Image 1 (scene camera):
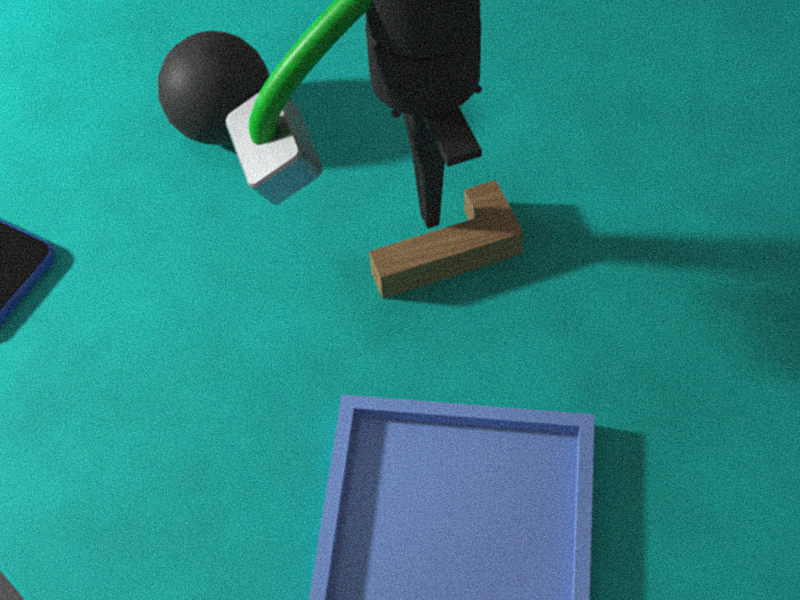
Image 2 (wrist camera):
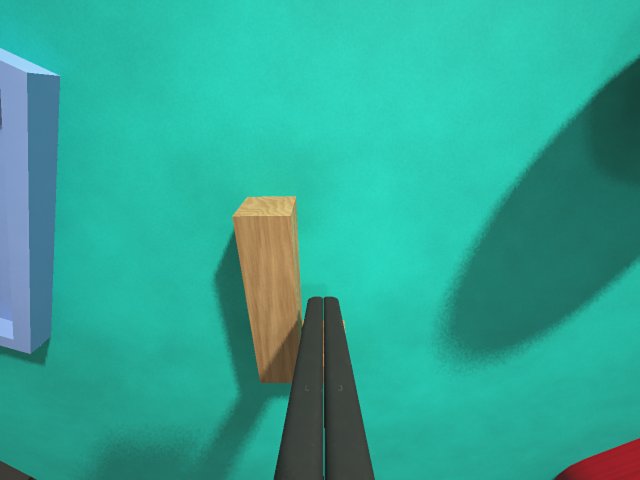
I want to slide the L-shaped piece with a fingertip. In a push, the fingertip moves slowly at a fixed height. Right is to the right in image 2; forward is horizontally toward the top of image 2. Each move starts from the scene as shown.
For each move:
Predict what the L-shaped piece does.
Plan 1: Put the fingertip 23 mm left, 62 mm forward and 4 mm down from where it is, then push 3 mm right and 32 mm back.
It slides along with almost no turn.
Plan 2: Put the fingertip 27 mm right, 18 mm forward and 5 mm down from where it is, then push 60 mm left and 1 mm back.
It slides, and turns counterclockwise by about 30° (seen from above).
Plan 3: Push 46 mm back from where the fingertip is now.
It slides, and turns clockwise by about 10° (seen from above).
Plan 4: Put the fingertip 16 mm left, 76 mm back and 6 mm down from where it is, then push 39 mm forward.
It slides along with almost no turn.
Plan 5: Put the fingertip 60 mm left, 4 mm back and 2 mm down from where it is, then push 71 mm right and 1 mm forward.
It slides, and turns clockwise by about 45° (seen from above).
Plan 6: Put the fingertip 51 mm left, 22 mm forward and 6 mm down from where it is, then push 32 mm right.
It slides, and turns clockwise by about 20° (seen from above).
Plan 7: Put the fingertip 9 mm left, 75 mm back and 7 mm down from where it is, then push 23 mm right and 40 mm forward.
It slides, and turns counterclockwise by about 15° (seen from above).
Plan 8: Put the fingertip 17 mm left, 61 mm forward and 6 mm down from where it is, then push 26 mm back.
It slides along with almost no turn.
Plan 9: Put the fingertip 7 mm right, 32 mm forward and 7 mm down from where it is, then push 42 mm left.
It slides, and turns counterclockwise by about 30° (seen from above).
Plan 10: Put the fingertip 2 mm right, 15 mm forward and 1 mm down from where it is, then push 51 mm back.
It slides, and turns clockwise by about 10° (seen from above).
